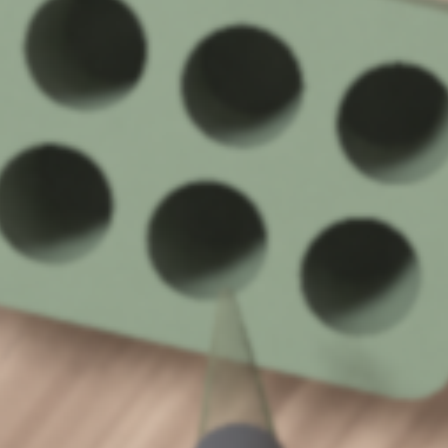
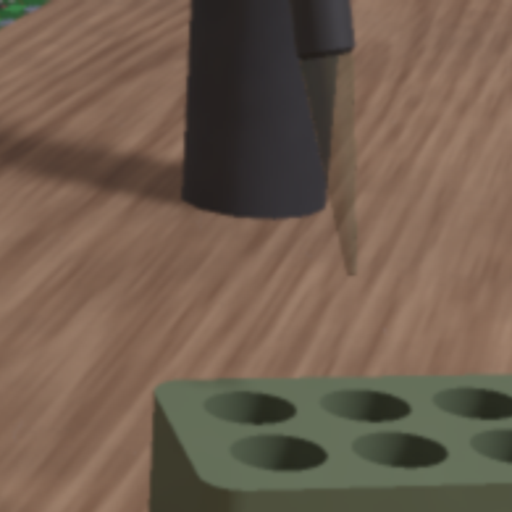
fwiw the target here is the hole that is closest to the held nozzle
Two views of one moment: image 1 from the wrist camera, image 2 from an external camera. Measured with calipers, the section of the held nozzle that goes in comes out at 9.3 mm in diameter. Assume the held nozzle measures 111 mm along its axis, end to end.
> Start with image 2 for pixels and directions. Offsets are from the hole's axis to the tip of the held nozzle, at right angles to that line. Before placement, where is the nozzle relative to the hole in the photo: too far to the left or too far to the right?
It's too far to the left.
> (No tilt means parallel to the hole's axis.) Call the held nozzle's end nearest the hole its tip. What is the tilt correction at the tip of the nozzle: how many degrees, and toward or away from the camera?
10° away from the camera
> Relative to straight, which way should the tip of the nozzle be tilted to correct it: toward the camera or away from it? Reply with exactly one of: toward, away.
away
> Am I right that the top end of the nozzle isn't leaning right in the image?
Yes
